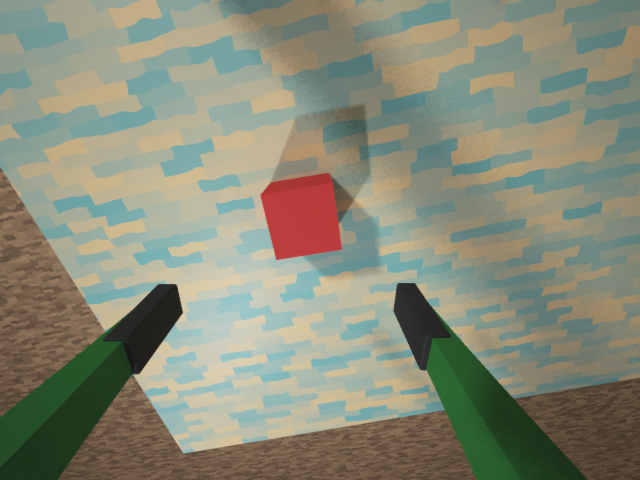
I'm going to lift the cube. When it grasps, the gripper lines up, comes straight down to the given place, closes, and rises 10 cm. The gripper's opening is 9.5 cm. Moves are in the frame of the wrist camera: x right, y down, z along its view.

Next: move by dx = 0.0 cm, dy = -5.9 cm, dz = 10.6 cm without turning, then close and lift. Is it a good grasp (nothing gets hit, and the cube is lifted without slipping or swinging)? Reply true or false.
true

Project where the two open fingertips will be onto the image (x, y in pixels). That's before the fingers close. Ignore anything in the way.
[246, 200] and [360, 201]

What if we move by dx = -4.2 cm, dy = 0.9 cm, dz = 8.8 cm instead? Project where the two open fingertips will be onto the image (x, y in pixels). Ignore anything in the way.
[186, 284] and [309, 284]

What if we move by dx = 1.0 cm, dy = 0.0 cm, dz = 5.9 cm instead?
[241, 279] and [385, 278]
